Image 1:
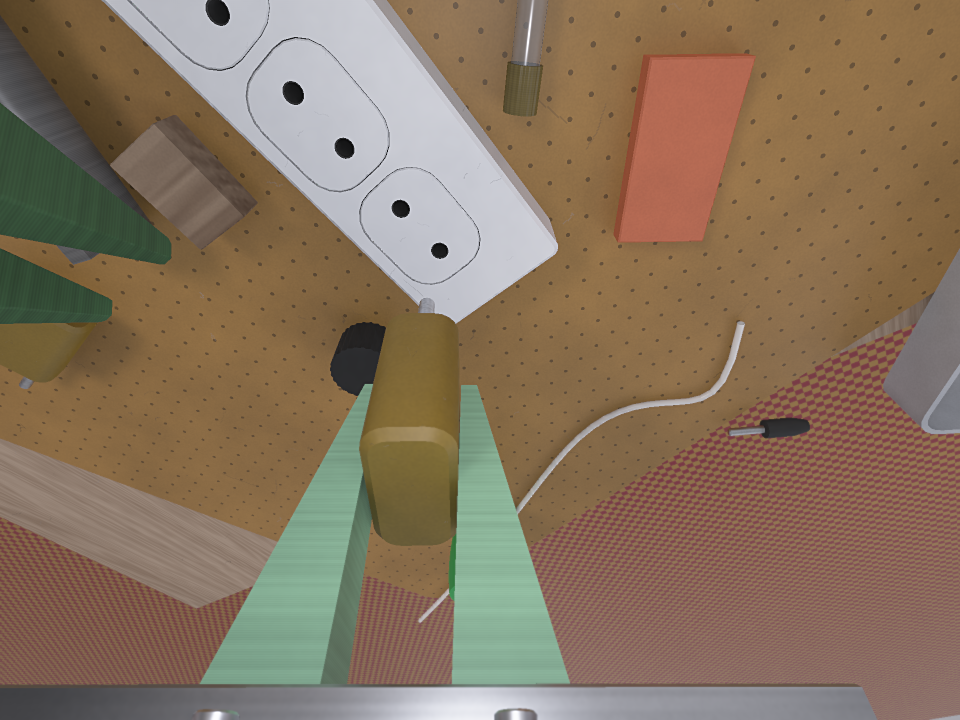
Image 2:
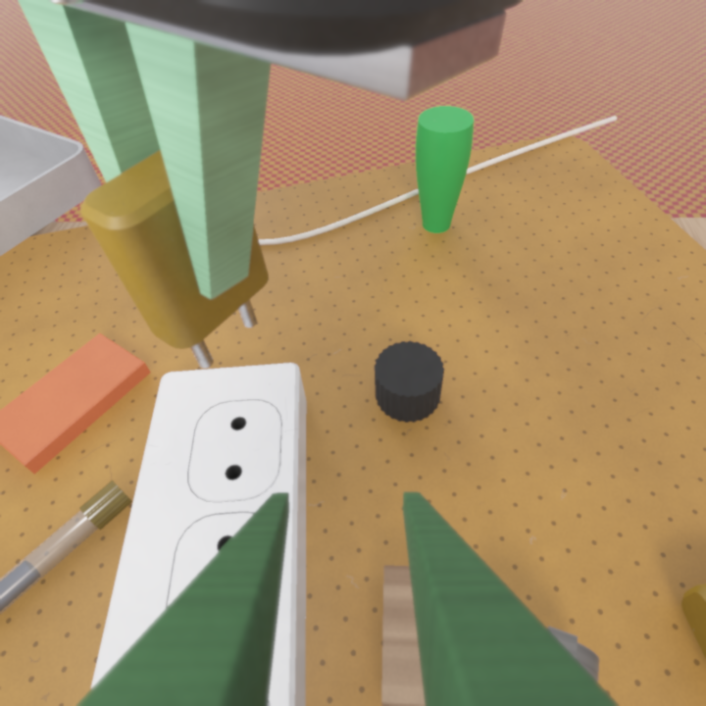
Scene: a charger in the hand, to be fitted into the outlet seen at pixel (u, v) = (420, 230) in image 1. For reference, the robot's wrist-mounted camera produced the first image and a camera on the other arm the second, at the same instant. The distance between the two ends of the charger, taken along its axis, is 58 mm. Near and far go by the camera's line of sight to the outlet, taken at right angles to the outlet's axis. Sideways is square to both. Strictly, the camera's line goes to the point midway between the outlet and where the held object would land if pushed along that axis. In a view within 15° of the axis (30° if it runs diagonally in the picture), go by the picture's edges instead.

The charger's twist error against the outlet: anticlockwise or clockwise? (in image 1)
The twist error is clockwise.

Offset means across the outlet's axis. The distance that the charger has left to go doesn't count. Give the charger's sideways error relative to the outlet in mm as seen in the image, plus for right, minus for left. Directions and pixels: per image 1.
+7.9 mm

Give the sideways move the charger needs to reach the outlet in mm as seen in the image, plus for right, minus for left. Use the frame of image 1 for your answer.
-7.9 mm

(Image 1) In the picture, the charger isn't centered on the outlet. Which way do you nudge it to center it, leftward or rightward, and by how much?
Leftward, 7.9 mm

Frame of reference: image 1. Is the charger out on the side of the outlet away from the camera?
Yes

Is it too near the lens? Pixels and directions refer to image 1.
No

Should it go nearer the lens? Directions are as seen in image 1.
Yes
